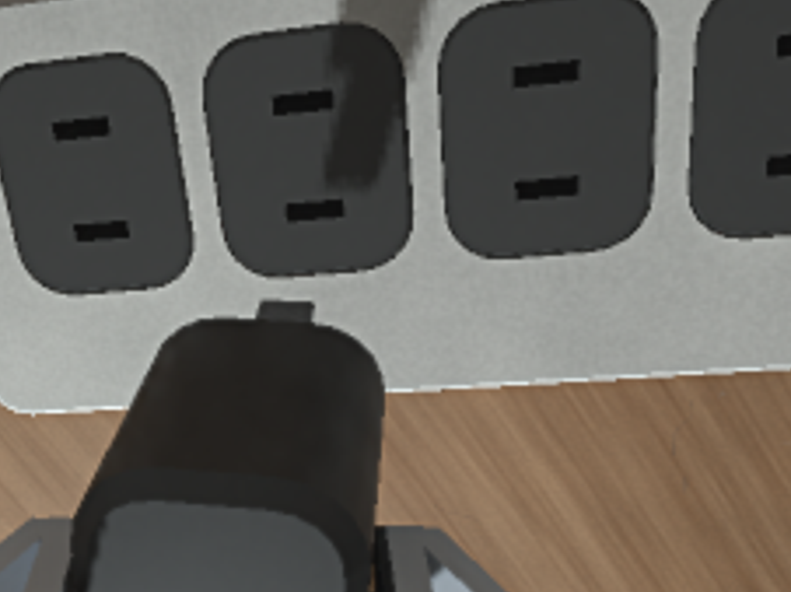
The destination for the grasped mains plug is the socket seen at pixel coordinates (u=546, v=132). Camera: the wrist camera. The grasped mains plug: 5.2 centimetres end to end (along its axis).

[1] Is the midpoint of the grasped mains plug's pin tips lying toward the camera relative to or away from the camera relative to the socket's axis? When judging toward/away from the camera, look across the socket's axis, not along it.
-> away

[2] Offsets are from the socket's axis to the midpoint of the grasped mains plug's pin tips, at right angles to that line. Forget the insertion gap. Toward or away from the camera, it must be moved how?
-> Toward the camera

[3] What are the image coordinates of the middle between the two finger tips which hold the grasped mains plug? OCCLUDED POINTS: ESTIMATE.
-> (232, 541)

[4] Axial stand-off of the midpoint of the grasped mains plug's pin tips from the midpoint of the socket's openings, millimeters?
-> Hard to tell from nearly end-on: roughly 0 to 15 mm. A side view would help.

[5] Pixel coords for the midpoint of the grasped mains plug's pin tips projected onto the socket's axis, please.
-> (555, 158)

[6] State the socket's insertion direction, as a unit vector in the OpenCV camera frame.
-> [0.17, -0.50, 0.85]

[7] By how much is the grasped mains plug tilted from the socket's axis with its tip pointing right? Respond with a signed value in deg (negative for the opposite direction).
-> 0

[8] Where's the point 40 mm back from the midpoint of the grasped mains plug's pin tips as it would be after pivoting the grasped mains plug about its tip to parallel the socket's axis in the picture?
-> (236, 541)

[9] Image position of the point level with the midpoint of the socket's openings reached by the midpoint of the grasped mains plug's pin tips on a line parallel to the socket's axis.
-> (297, 319)

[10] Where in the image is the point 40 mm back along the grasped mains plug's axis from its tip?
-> (236, 541)

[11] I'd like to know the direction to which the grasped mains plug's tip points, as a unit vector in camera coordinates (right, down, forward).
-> [0.17, -0.50, 0.85]

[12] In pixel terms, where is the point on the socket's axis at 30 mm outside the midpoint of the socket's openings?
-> (573, 213)

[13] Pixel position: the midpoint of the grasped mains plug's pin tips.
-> (287, 356)

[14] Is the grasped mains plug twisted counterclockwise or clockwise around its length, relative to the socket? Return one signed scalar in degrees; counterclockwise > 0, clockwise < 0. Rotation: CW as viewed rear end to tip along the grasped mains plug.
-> -8

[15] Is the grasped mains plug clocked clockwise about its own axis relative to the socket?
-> yes
